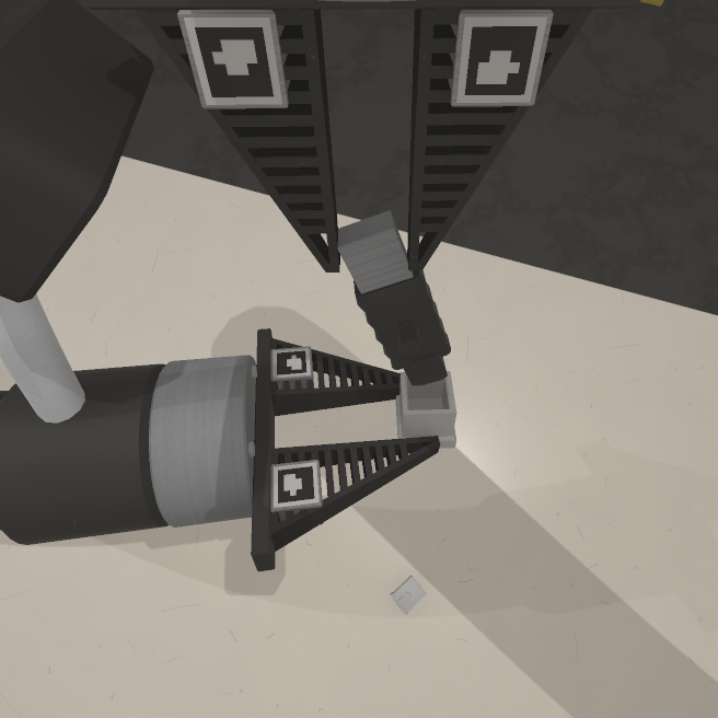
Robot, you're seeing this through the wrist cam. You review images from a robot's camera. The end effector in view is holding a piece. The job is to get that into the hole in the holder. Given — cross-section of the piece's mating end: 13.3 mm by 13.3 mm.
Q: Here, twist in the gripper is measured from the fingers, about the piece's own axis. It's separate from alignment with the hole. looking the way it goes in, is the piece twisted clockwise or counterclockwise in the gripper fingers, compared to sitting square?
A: counterclockwise
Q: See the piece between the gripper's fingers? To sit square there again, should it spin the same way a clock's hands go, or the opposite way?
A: It should spin the same way as a clock's hands, by 4.7°.
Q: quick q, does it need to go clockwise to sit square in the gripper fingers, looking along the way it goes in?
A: yes
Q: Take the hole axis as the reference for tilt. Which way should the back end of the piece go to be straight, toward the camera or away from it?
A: Away from the camera, by 5.8°.
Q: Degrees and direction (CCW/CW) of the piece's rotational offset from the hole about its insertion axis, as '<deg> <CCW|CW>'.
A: 4.3 CCW
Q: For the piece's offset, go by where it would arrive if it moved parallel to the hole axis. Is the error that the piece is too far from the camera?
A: Yes
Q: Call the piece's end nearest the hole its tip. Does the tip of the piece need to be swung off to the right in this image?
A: No.
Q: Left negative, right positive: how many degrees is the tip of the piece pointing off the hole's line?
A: 17.8°
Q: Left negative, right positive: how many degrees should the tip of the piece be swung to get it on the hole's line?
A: -17.8°
